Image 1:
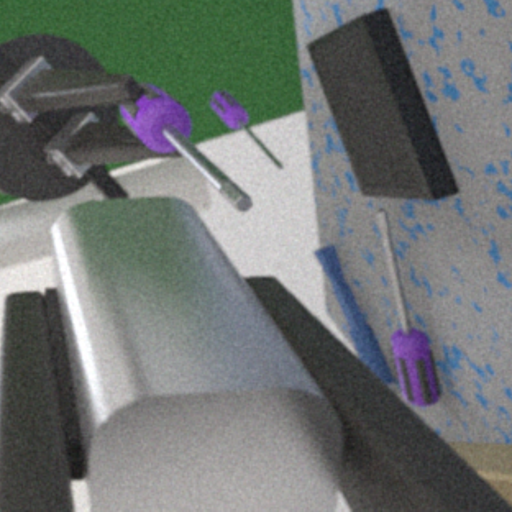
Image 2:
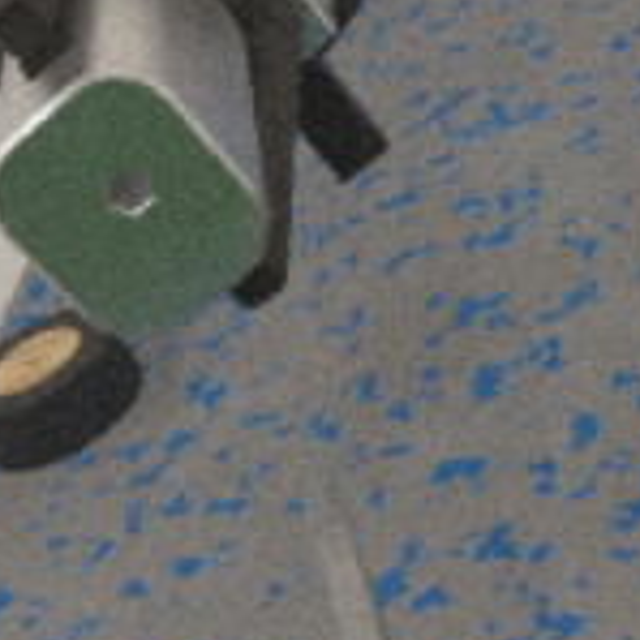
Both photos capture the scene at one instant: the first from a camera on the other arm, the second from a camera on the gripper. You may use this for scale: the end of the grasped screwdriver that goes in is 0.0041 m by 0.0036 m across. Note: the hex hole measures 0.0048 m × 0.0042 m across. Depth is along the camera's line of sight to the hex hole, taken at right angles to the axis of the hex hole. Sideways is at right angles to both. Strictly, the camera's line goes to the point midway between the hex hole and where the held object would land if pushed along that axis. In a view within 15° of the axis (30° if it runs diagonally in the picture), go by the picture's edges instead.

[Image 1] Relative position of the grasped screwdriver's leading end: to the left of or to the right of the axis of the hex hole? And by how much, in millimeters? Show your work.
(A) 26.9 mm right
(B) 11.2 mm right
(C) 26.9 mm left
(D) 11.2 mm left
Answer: Leading end at (244, 204), hex hole at (117, 264)
Gap along the axis ≈ 20.1 mm
Pushed straight in, it lands at (283, 249)
Its miss has a component of 149.8 px right
Scale that way ≈ 5.57 px/mm
Offset = 149.8 / 5.57 = 26.9 mm
Answer: A
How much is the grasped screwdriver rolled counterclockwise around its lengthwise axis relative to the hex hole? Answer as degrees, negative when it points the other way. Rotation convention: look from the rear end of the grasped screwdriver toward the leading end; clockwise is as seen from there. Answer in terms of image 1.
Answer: -15
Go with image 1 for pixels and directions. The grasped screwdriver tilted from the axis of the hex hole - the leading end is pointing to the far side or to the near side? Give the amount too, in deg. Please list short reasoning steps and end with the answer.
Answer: Leading end at (244, 204)
50 mm back along its center line: (183, 144)
If it were straight, that would be at (181, 131)
The difference has a component of 12.3 px to the far side
At about 3.32 px/mm, that's 12.3 / 3.32 = 3.7 mm
Its rear end leans asin(3.7 / 50) = 4° that way, so its leading end points to the near side
Answer: Near side, 4°
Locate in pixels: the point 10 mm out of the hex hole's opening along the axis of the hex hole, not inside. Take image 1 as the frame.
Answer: (108, 239)
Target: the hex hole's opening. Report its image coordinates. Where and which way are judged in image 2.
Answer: (129, 191)
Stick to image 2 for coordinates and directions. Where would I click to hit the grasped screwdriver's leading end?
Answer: (321, 490)
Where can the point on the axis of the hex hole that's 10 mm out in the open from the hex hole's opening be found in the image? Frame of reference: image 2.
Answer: (129, 234)
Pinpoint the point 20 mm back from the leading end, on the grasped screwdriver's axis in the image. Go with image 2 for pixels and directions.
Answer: (353, 599)
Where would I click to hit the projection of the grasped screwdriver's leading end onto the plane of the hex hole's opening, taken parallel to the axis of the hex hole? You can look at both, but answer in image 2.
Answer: (306, 391)
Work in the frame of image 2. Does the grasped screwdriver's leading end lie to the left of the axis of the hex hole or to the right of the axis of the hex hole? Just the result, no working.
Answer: Right
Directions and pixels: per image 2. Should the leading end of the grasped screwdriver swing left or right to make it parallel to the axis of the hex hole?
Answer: Right
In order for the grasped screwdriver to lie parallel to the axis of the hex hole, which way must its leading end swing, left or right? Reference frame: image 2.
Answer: Right
